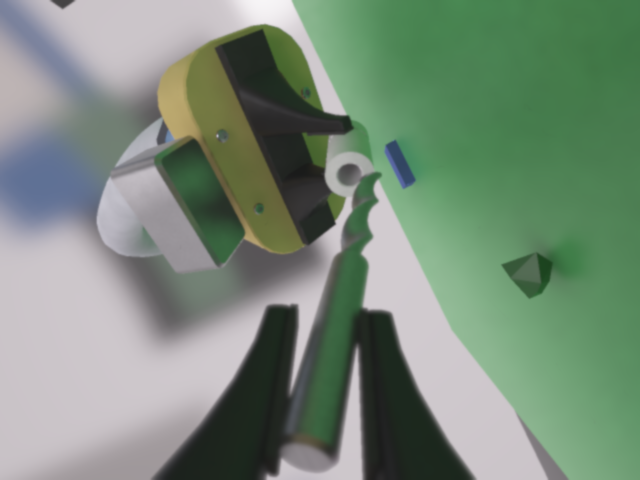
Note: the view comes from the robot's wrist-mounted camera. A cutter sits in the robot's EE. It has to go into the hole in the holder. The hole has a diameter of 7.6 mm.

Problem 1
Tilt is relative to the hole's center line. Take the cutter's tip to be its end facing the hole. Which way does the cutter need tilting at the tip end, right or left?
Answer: Left
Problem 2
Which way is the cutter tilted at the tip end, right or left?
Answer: Right
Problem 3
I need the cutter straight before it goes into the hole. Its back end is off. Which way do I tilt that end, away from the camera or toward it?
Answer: Away from the camera.
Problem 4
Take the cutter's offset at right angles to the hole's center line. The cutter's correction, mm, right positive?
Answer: -6.2 mm
